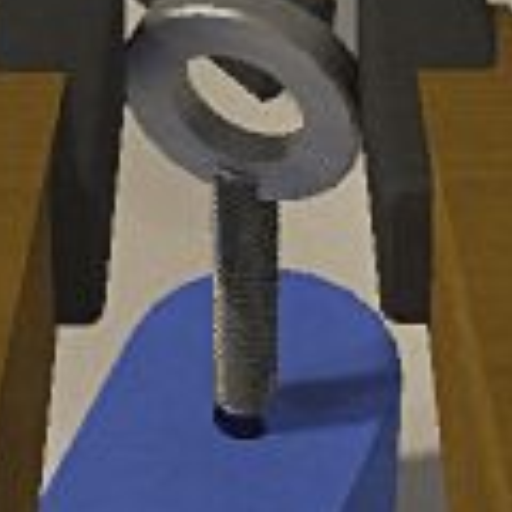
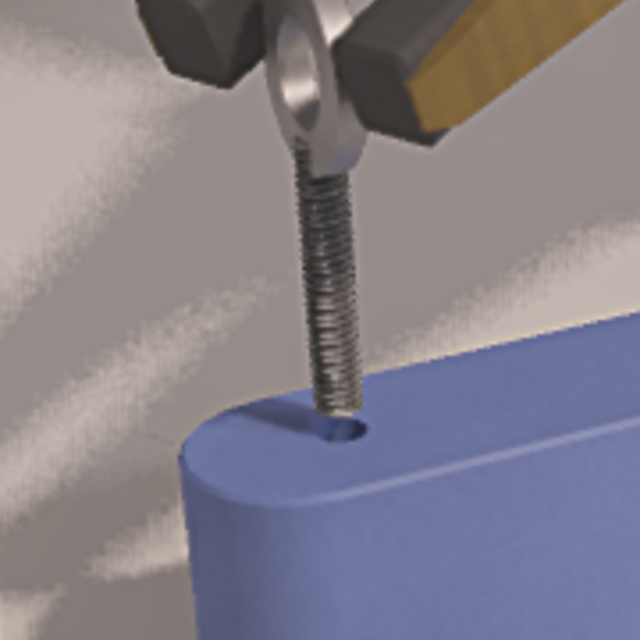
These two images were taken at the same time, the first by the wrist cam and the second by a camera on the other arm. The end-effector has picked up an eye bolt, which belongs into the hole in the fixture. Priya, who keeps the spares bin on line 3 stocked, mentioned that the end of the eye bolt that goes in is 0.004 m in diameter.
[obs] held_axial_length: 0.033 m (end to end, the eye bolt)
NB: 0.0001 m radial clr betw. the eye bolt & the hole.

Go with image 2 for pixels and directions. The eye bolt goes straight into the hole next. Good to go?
Yes. It's lined up and straight, so guide it straight in.
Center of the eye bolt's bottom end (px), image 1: (245, 392)
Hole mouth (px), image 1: (246, 413)
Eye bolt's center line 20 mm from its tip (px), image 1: (245, 170)
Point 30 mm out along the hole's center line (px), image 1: (243, 71)
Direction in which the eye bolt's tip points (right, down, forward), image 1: [-0.02, 0.72, 0.70]
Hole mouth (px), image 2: (340, 430)
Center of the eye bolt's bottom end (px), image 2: (338, 407)
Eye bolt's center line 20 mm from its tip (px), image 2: (320, 153)
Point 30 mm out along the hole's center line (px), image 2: (314, 42)
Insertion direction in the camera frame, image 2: [0.05, 0.84, 0.53]
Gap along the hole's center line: 2.0 mm
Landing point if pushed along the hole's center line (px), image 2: (340, 430)
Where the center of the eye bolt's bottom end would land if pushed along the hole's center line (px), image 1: (246, 412)
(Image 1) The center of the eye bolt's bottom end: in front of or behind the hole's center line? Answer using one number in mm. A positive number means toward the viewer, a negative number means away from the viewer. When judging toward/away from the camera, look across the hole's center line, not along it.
-0.1
